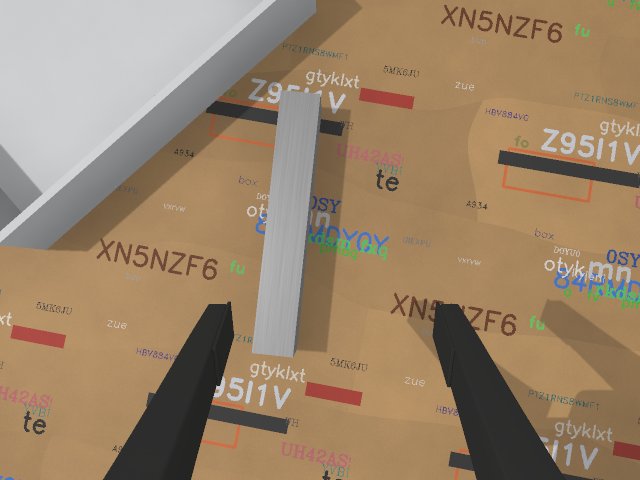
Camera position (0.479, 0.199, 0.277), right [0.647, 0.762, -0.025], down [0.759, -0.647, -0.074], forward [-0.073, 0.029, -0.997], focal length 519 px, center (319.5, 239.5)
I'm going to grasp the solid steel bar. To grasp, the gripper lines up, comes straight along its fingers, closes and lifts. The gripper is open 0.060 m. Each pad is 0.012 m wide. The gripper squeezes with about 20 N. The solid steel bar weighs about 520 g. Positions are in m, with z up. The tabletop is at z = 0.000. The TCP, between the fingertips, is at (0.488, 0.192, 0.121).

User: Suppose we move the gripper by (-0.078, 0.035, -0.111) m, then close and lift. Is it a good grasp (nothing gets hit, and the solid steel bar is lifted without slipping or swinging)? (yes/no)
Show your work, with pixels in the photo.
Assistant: Open fingertips: (229, 144) and (343, 143)
Their height above the table: 0.010 m
Way in: clear.
The fingers overlap it by 0.022 m from their tips.
Width at the pads: 0.020 m
Once gripped, the pads press on it head-on.
Weight: about 520 g
Center of mass: (289, 224)
The pads can hold that.
Answer: yes

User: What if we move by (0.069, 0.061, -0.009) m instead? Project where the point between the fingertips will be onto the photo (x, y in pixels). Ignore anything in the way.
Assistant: (628, 361)

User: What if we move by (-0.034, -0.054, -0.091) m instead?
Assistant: (199, 322)

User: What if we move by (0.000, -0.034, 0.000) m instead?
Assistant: (244, 394)

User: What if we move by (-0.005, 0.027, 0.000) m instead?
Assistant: (390, 246)

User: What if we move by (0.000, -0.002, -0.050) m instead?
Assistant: (328, 312)

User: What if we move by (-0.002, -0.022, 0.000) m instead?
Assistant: (270, 362)

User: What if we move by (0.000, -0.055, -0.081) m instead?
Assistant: (240, 384)
